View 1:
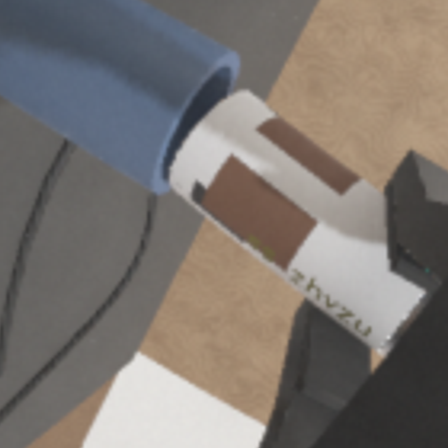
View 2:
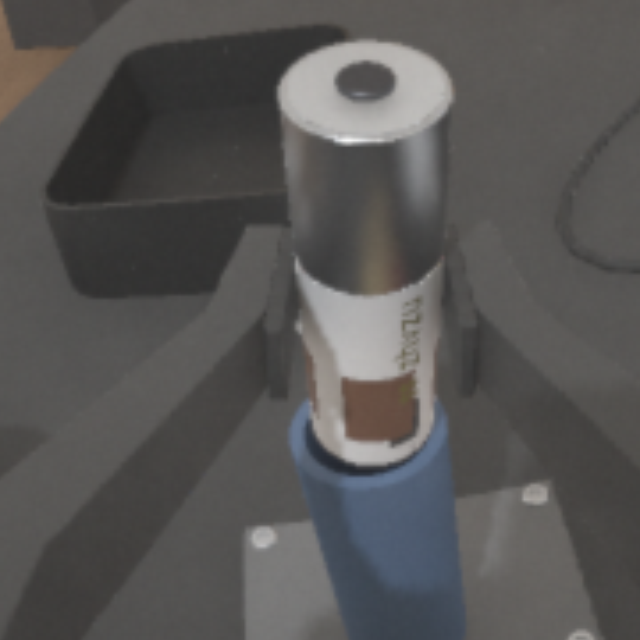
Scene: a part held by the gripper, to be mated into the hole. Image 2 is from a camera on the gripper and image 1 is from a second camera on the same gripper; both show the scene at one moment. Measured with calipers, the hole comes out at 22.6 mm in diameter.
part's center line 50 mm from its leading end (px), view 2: [368, 207]
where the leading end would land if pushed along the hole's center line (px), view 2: [374, 427]
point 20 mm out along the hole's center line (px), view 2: [352, 347]
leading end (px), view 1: [210, 139]
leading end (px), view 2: [372, 415]
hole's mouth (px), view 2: [367, 427]
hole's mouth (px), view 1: [197, 123]
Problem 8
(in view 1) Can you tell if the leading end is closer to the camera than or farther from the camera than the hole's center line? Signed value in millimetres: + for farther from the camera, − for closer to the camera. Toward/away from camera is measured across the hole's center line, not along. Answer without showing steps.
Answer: 0.4
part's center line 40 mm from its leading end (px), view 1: [398, 286]
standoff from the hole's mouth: 3.3 mm
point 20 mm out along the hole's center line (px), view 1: [299, 181]
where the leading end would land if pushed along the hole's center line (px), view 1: [194, 130]
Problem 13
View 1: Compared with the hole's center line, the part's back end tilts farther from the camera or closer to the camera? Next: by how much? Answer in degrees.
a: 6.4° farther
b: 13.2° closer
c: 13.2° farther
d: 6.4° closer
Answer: d
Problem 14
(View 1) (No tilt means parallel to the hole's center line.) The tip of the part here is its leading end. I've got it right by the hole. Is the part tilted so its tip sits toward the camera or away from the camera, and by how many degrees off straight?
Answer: Tip away from the camera, 6.4°
